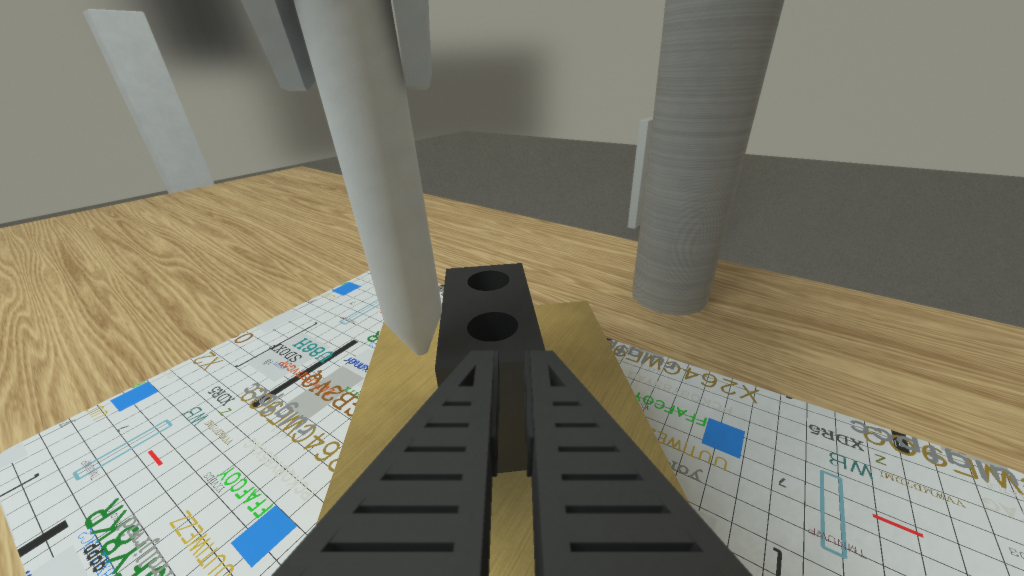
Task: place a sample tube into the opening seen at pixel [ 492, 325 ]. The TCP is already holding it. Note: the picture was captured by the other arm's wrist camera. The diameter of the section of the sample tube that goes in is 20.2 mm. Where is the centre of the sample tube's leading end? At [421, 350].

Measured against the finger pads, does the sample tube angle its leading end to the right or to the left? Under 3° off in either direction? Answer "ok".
ok
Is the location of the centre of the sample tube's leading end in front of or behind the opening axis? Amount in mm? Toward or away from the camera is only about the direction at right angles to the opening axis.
in front, 11.8 mm
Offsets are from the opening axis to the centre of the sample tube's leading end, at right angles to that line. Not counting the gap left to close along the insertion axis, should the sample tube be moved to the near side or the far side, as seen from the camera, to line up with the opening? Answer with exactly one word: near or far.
far
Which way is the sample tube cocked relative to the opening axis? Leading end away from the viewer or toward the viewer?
away
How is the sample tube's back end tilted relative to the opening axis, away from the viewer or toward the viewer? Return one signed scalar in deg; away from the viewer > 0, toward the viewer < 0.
-5.3
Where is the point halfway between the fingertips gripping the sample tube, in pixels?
[361, 85]
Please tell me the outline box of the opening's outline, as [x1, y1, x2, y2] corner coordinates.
[467, 311, 518, 341]
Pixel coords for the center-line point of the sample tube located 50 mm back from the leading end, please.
[394, 229]
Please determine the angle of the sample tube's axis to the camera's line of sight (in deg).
47.9°
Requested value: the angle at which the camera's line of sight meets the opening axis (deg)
55.0°
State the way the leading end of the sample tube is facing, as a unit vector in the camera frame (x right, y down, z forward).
[0.03, 0.82, 0.57]
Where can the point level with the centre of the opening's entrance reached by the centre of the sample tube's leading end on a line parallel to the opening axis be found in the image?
[422, 354]
